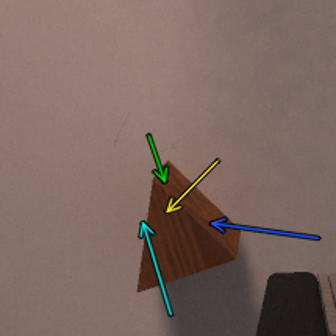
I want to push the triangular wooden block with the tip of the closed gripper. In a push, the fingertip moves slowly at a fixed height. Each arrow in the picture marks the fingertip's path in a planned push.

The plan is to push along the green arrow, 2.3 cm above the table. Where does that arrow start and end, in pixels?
From (148, 135) to (164, 181)

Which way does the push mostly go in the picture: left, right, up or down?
down

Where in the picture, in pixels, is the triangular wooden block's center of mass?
(181, 229)

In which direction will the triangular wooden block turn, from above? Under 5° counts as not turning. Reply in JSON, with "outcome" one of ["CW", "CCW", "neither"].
{"outcome": "neither"}
